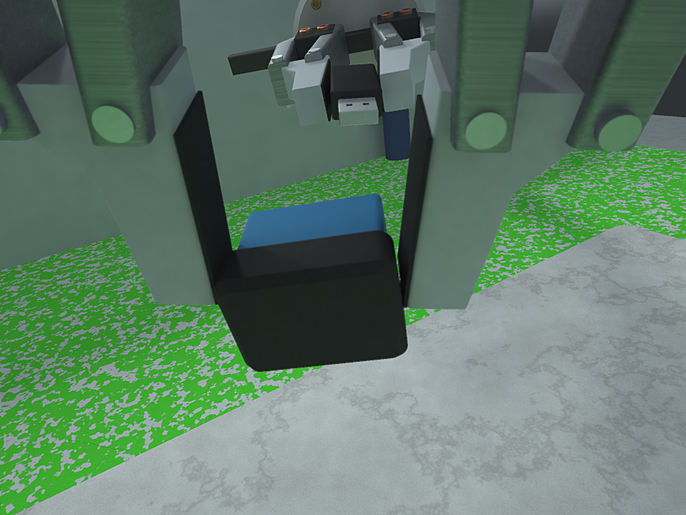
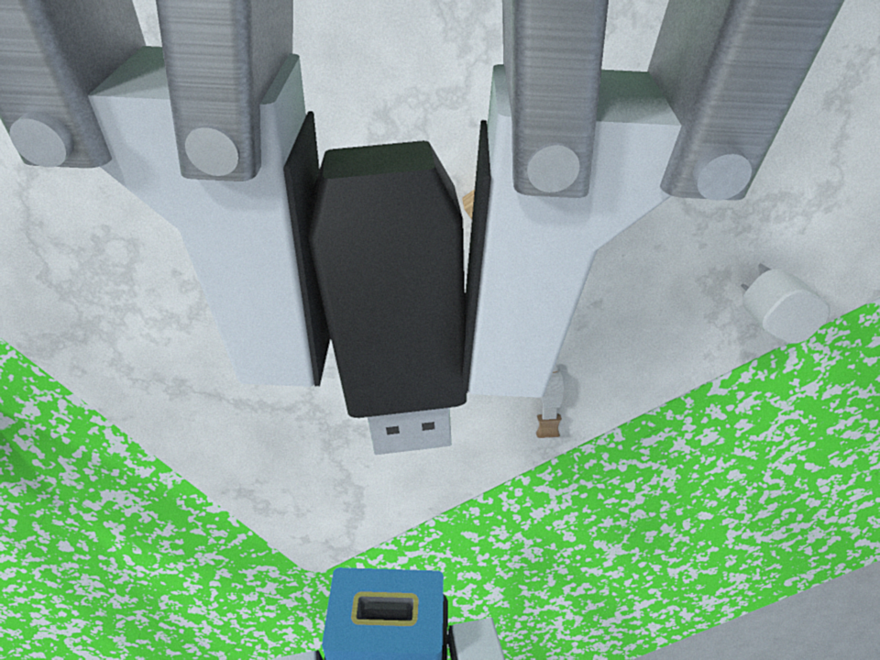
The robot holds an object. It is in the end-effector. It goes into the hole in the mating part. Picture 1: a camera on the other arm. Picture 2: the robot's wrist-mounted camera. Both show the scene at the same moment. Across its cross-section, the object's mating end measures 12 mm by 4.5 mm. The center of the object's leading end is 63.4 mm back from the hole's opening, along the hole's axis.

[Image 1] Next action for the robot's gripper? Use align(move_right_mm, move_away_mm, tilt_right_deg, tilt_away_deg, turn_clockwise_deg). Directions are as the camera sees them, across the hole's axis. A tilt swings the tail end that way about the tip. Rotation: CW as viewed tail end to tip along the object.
align(-6.9, 2.2, 3, -1, 8)
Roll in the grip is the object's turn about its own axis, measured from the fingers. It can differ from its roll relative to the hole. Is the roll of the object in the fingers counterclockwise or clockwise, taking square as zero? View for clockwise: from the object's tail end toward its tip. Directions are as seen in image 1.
counterclockwise
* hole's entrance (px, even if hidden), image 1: (322, 242)
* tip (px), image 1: (358, 118)
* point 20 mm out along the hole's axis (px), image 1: (328, 193)
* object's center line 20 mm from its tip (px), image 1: (355, 97)
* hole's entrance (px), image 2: (385, 608)
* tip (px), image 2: (412, 439)
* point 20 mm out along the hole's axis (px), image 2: (380, 567)
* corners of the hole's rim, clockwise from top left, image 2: (358, 596), (413, 598), (412, 621), (355, 619)
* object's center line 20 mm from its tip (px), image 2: (401, 348)
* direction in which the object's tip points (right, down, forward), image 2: [0.04, 0.74, 0.67]
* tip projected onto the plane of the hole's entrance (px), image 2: (416, 611)
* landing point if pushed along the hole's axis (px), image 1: (357, 235)
